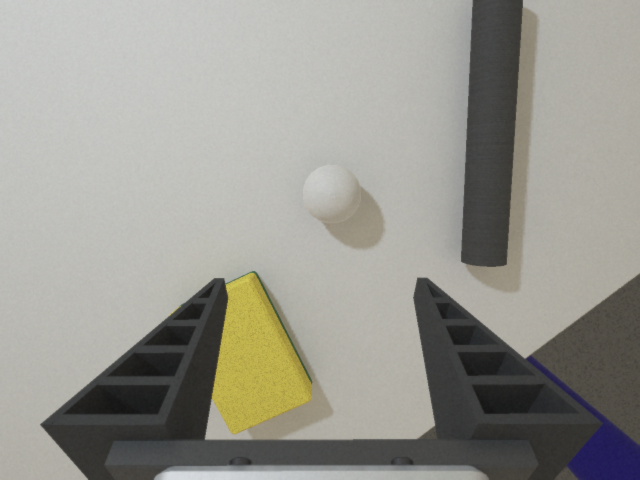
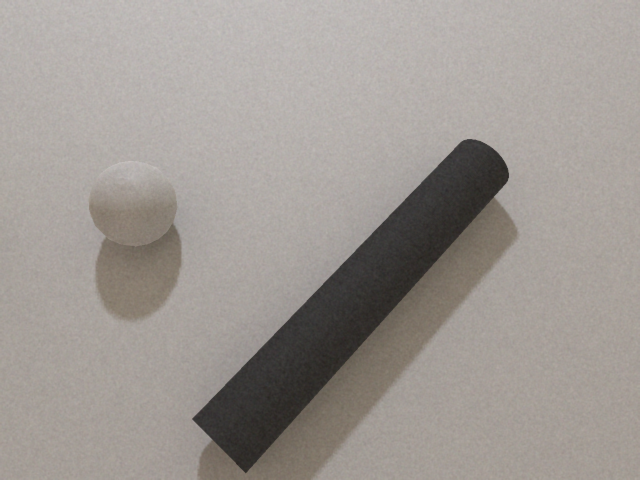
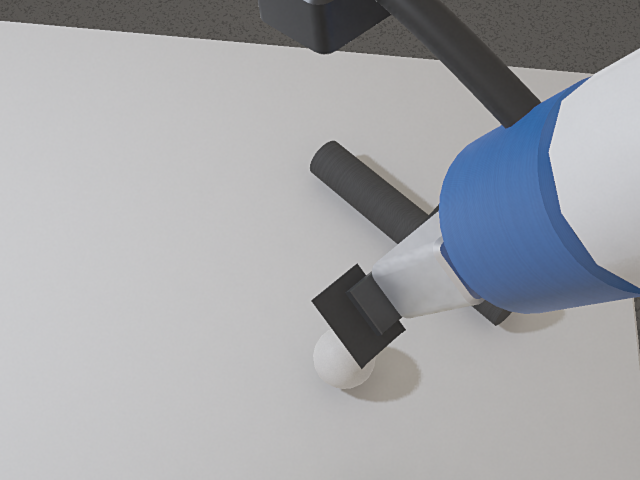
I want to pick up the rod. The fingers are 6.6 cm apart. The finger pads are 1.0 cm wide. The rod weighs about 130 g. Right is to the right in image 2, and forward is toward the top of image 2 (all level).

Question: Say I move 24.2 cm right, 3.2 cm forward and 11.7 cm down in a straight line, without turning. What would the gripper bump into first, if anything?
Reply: Nothing
